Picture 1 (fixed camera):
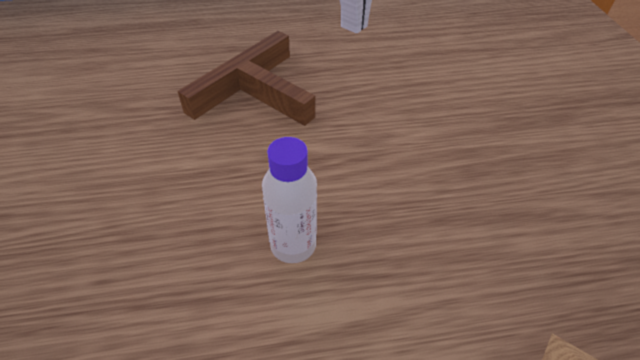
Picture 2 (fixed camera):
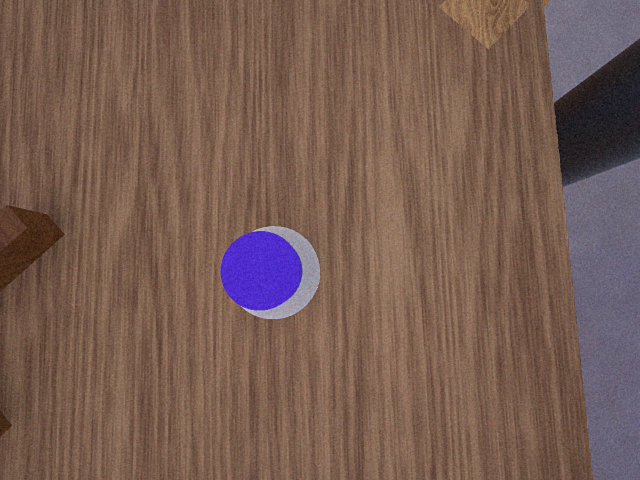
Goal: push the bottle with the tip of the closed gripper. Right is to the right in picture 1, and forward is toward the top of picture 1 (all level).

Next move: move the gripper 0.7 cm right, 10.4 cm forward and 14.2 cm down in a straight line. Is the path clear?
Yes.
